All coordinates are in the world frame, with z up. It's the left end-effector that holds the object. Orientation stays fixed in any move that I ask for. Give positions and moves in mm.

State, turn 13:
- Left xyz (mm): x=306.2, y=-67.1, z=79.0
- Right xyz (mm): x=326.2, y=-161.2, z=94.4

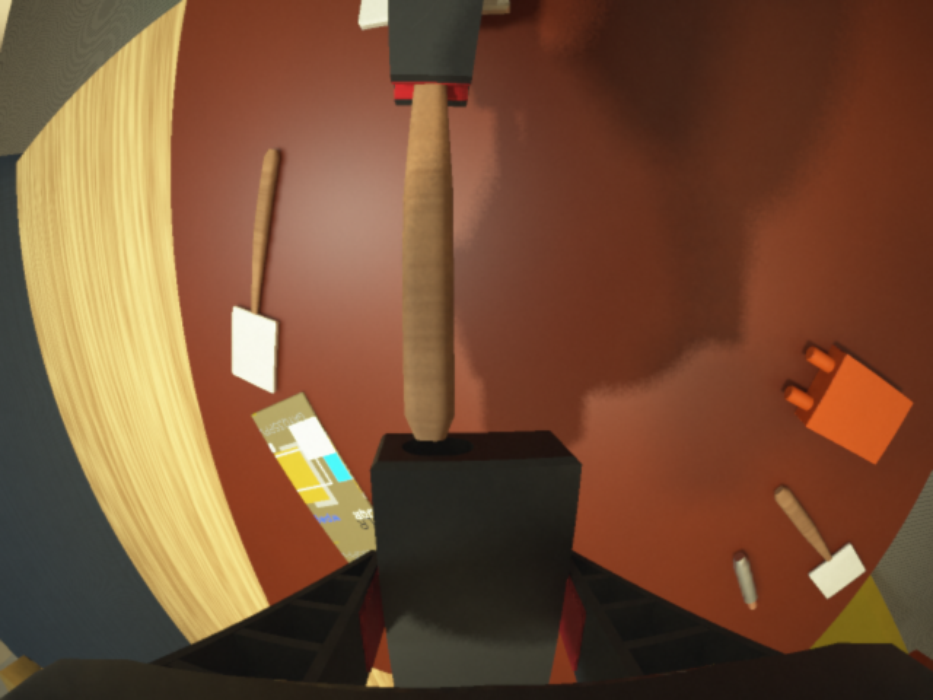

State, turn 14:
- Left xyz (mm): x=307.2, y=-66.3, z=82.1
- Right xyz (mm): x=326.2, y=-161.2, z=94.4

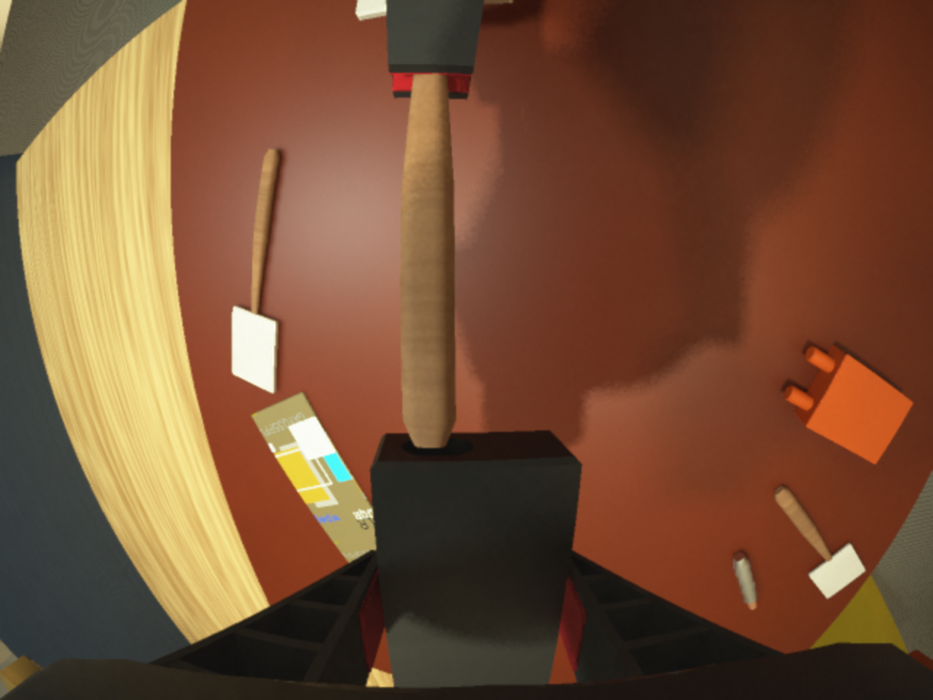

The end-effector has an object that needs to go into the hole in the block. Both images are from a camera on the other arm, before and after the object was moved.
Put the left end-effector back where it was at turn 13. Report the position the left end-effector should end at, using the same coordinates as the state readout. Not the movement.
x=306.2, y=-67.1, z=79.0
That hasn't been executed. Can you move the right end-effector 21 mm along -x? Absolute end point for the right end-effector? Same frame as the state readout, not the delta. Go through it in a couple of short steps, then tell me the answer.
Now at x=326.2, y=-161.2, z=94.4
Move by x=-21.0, y=0.0, z=0.0
x: 326.2 - 21.0 = 305.2
y: -161.2 + 0.0 = -161.2
z: 94.4 + 0.0 = 94.4
Final answer: x=305.2, y=-161.2, z=94.4
